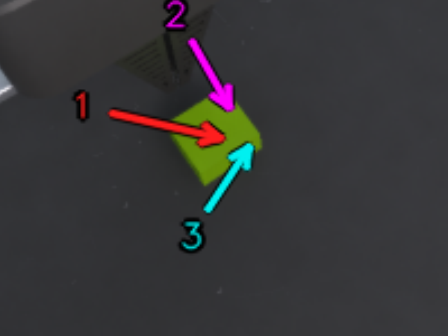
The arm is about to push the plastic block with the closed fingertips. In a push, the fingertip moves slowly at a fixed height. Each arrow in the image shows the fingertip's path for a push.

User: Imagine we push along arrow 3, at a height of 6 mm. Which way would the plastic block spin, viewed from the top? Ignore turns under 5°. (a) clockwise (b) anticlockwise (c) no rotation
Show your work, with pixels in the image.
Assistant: The push goes from [208, 209] to [249, 147].
In the image, it goes mostly up.
The center of mass is at [214, 136].
The push's line passes right of the center of mass.
Pushing up, right of the center of mass, turns it counterclockwise.
Answer: b
